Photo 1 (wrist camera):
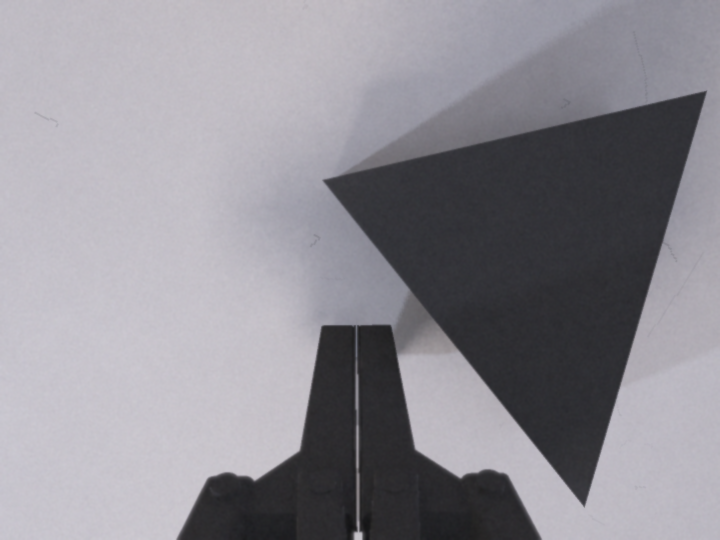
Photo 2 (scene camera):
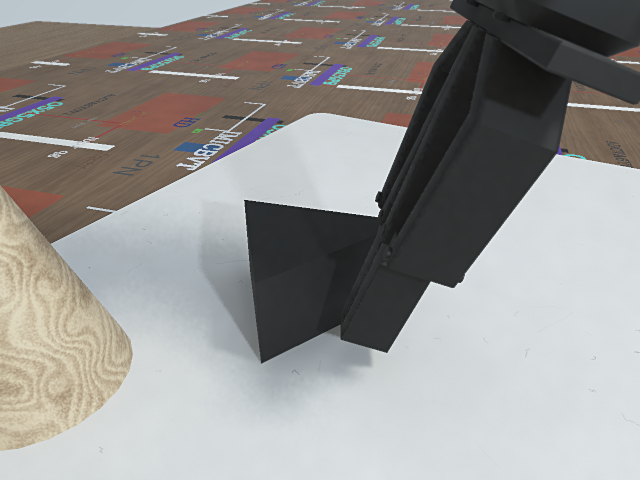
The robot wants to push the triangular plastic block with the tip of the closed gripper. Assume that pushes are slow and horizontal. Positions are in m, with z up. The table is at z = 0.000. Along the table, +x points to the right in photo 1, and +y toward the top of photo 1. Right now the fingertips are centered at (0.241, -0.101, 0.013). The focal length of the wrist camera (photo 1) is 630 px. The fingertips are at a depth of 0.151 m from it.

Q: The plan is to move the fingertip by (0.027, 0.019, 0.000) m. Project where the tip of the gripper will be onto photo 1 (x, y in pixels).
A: (469, 282)

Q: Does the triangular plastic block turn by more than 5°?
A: No.

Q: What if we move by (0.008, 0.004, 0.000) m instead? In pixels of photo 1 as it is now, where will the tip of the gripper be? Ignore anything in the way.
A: (389, 343)

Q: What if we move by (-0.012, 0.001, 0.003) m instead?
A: (307, 362)

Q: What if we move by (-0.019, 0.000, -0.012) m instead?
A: (284, 348)
